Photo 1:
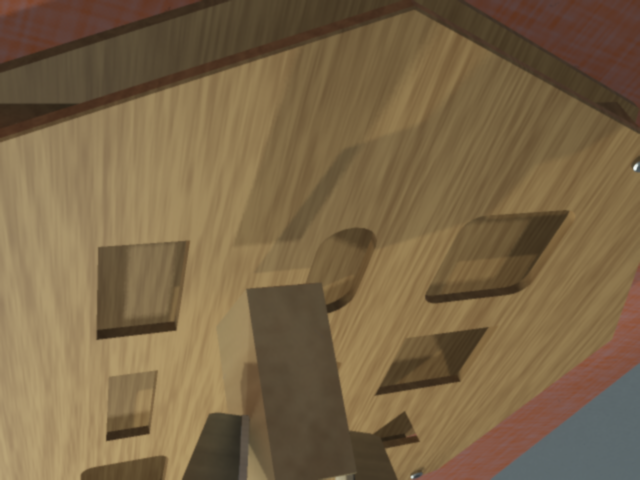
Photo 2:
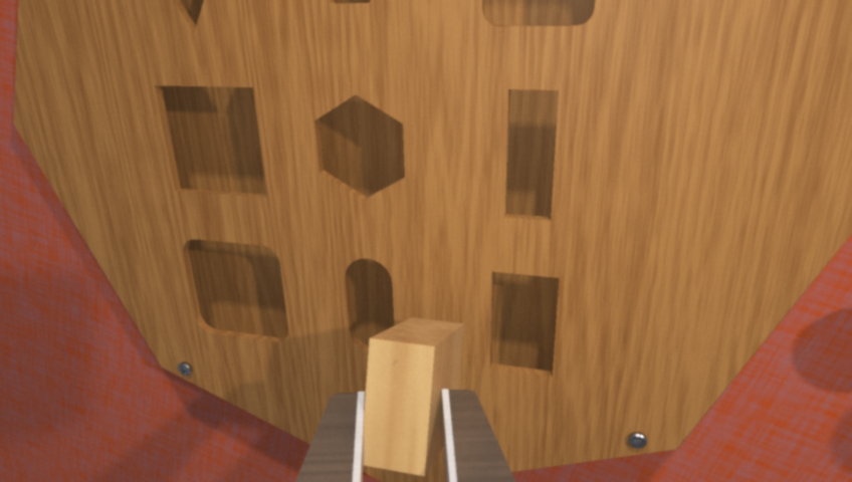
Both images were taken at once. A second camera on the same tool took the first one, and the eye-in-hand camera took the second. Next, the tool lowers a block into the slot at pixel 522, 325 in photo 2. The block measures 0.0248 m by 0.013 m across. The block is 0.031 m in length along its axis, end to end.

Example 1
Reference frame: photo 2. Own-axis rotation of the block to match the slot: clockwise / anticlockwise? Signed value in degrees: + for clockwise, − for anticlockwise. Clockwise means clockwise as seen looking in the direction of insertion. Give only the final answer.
0.0
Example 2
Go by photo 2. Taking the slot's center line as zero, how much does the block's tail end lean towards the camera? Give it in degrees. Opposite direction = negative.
21.3
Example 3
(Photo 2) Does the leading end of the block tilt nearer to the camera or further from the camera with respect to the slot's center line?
further
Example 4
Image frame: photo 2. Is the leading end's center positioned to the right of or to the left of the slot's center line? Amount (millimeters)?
16.5 mm left
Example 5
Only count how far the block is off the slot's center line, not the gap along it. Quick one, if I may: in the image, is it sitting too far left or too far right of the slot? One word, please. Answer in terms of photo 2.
left
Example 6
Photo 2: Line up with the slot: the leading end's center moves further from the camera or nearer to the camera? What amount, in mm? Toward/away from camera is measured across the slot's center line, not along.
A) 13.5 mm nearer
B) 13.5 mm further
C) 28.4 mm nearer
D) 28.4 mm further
A
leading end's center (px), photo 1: [265, 305]
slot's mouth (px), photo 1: [140, 292]
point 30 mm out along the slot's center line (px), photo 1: [168, 438]
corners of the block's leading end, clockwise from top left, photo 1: [246, 288], [321, 281], [281, 319], [216, 325]
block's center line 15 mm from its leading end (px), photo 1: [278, 389]
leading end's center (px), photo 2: [433, 371]
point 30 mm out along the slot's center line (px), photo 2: [504, 400]
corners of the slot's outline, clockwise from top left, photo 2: [492, 271], [559, 278], [552, 376], [490, 368]
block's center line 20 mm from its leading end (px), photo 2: [411, 392]
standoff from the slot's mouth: 12.0 mm
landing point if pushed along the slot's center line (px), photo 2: [445, 345]
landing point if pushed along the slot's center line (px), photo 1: [249, 254]
